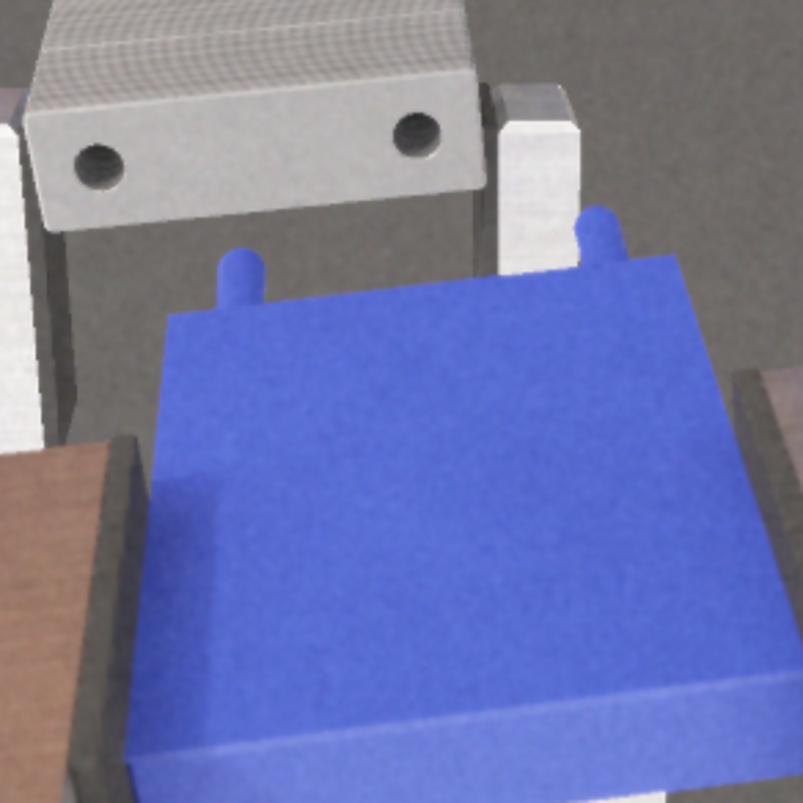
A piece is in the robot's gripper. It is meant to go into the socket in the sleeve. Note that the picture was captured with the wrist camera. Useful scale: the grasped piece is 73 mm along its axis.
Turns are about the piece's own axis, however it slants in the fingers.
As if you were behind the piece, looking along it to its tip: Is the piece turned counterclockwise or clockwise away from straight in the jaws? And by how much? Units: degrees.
1.0° counterclockwise
